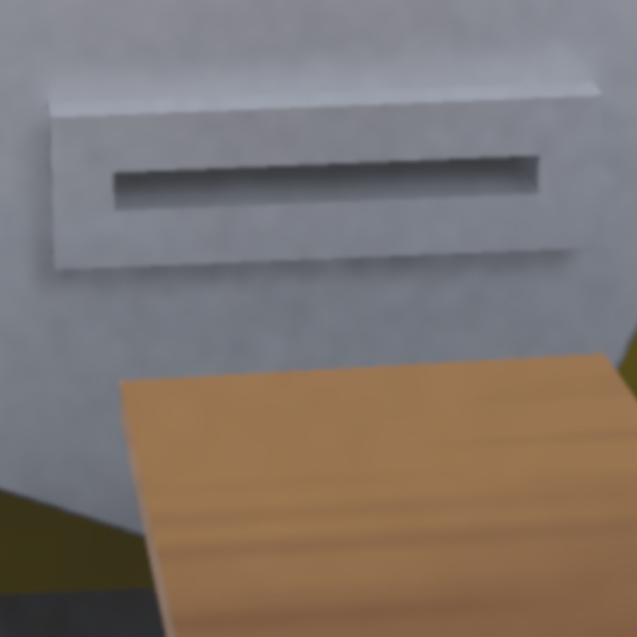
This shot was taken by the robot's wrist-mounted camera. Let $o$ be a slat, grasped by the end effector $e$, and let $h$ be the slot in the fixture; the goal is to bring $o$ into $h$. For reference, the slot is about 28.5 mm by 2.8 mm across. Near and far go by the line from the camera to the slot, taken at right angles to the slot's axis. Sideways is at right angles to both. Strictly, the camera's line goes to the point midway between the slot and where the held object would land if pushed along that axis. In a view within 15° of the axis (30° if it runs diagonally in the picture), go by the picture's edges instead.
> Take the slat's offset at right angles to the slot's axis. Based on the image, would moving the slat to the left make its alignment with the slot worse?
Yes
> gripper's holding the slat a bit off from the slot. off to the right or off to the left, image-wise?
to the left
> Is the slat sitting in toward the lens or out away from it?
out
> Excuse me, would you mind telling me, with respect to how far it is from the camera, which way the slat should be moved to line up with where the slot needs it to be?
Nearer the camera
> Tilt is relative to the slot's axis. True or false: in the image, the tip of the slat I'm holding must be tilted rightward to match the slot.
True
